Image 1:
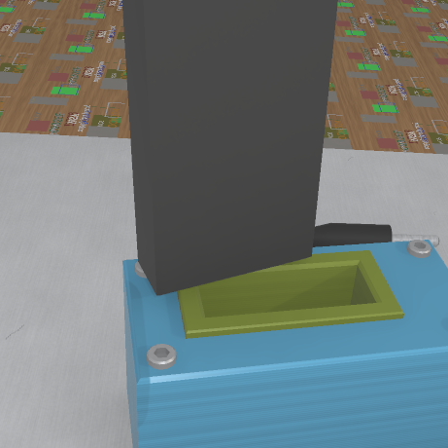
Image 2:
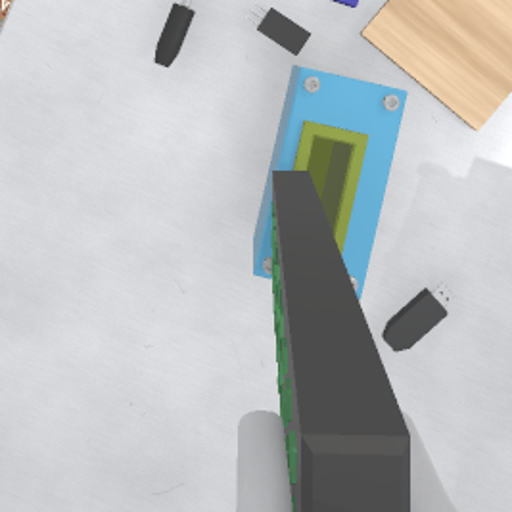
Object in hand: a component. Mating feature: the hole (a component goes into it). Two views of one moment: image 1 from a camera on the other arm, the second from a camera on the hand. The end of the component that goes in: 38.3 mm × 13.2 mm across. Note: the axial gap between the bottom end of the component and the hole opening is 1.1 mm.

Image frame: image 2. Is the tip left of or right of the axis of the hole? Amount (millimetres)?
14.1 mm left
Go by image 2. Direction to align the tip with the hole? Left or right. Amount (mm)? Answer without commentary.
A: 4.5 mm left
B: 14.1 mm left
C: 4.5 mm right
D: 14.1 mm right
D
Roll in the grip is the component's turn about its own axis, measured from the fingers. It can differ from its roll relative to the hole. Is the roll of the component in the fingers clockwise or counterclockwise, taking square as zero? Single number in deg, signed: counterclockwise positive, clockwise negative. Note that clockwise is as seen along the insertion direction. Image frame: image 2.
0.0
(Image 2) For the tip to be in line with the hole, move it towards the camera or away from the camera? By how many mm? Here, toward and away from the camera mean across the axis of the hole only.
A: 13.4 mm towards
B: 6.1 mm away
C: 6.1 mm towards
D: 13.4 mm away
C
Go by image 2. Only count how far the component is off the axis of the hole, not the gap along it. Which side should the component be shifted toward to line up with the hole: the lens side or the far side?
the lens side
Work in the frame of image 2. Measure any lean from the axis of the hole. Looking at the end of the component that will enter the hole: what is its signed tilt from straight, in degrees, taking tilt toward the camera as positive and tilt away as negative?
1.7°
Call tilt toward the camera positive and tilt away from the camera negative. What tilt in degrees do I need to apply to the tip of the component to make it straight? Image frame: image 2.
-1.7°
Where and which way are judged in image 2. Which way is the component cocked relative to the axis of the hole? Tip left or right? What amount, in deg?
0.8° right
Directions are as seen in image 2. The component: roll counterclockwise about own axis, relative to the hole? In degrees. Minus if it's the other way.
12.8
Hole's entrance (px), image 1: (286, 287)
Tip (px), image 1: (226, 263)
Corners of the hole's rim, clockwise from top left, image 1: (196, 273), (357, 262), (377, 300), (205, 315)
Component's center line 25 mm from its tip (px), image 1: (228, 171)
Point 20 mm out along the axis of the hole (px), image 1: (294, 214)
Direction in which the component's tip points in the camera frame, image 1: [-0.06, 0.81, 0.58]
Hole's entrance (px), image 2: (321, 193)
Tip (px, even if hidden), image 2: (290, 222)
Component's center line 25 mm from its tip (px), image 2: (295, 248)
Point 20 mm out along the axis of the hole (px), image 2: (329, 208)
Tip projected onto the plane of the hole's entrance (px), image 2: (290, 221)
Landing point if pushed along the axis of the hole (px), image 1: (225, 267)
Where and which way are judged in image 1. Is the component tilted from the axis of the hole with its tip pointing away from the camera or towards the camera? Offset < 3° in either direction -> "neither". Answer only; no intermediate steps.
neither
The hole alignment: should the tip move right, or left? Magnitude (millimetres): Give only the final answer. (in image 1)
14.4 mm right
